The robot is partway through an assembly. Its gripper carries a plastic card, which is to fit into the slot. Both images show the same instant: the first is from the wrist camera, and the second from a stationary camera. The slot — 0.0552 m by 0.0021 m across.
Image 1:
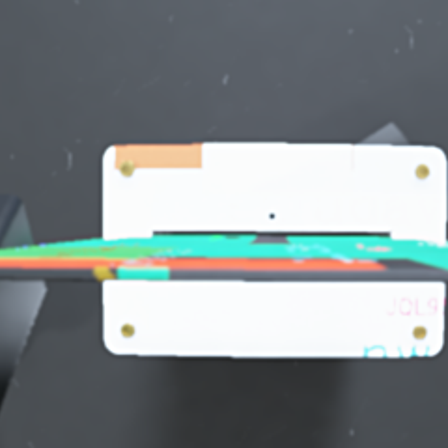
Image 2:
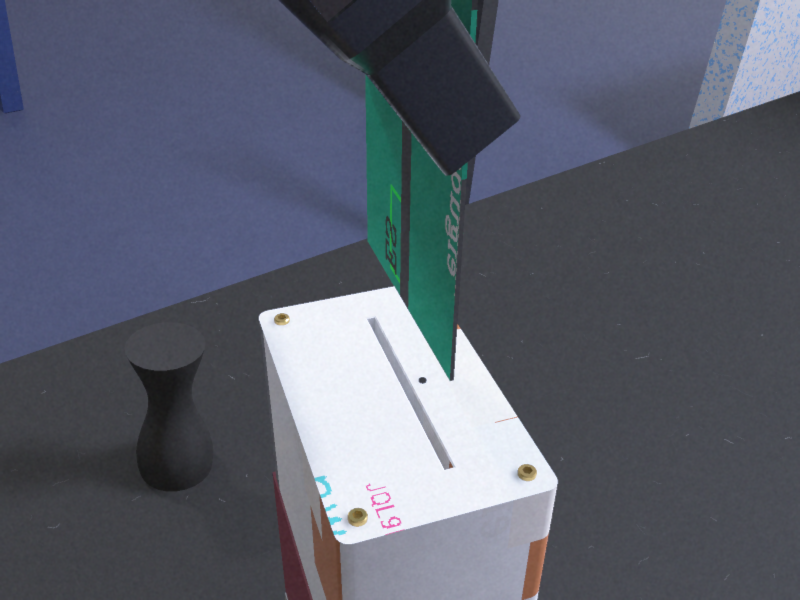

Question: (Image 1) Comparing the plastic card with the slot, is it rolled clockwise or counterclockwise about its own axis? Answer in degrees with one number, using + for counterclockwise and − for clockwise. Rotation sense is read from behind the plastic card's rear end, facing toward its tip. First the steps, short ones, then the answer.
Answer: Across its tip, its midline runs from (139, 238) to (404, 240)
Matched to the slot, that would run from (139, 238) to (404, 240)
So it's rolled about 0°
Final answer: 0
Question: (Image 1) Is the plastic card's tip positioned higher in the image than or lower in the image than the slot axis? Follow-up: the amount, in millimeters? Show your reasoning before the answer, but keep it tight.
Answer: Tip at (271, 238), slot at (271, 234)
Gap along the axis ≈ 23.8 mm
Pushed straight in, it lands at (271, 236)
Its miss has a component of 1.3 px down in the image
Scale that way ≈ 4.42 px/mm
Offset = 1.3 / 4.42 = 0.3 mm
Final answer: Lower, 0.3 mm
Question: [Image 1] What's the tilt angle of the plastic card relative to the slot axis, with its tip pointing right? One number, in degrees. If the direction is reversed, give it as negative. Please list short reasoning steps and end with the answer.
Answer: Tip at (271, 238)
50 mm back along its center line: (271, 250)
If it were straight, that would be at (272, 250)
The difference has a component of 1.1 px left
At about 8.75 px/mm, that's 1.1 / 8.75 = 0.1 mm
Its rear end leans asin(0.1 / 50) = 0° that way
Final answer: 0
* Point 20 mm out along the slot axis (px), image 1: (272, 236)
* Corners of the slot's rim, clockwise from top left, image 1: (152, 229), (391, 231), (391, 240), (152, 239)
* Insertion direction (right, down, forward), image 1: [0.02, -0.06, 1.00]
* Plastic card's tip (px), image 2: (406, 303)
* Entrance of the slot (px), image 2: (405, 384)
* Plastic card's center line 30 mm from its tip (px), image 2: (408, 182)
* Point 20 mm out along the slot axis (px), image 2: (407, 317)
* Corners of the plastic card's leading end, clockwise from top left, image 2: (369, 244), (372, 244), (451, 376), (447, 377)
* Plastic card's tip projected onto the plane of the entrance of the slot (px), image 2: (404, 384)
